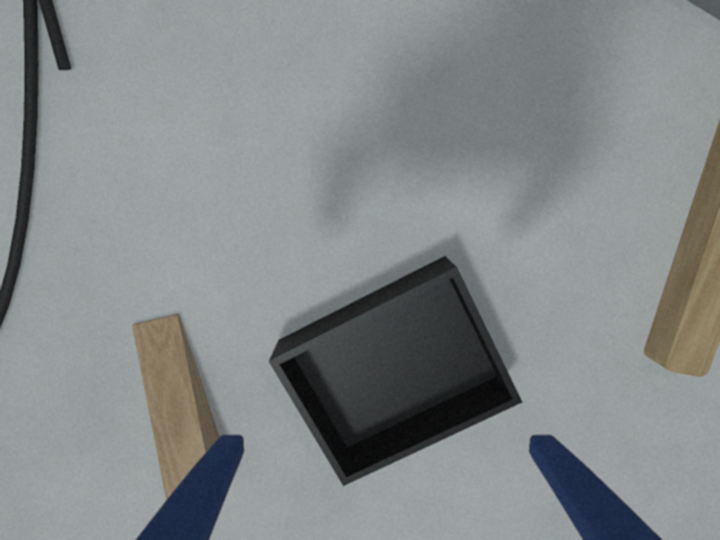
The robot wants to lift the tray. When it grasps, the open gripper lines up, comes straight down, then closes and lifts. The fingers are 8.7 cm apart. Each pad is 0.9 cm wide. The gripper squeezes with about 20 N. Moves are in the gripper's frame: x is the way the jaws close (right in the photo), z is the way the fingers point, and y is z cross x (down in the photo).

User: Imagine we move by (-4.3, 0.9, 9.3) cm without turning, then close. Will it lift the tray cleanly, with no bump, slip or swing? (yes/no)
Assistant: no

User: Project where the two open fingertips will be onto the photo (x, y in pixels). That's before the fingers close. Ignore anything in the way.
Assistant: (201, 354) and (375, 355)

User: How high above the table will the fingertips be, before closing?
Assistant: 3.9 cm

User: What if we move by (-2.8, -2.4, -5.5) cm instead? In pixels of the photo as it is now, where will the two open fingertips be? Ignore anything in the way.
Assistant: (11, 497) and (497, 496)

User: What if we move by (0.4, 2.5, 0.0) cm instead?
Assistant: (259, 515) and (534, 515)

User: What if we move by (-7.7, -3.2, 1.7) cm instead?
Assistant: (14, 324) and (283, 325)

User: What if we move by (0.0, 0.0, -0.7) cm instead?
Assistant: (238, 457) and (537, 457)
